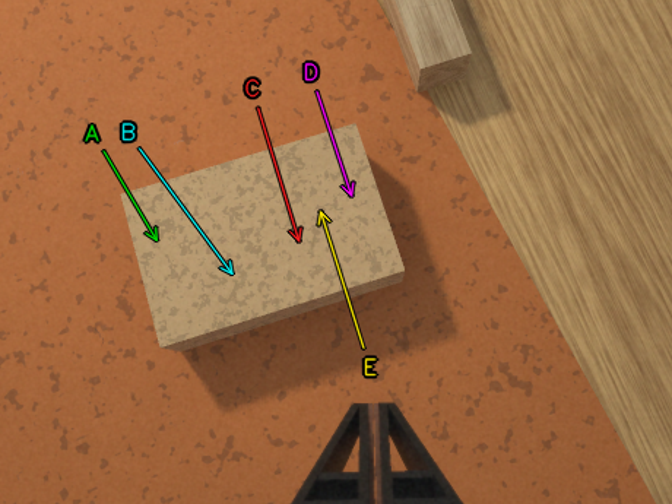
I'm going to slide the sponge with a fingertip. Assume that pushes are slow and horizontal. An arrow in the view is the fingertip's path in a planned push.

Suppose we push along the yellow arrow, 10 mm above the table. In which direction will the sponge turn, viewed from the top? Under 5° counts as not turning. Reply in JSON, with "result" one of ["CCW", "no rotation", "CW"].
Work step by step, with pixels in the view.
The push goes from (363, 348) to (320, 212).
In the view, it goes mostly up.
The center of mass is at (266, 239).
The push's line passes right of the center of mass.
Pushing up, right of the center of mass, turns it counterclockwise.
Answer: {"result": "CCW"}
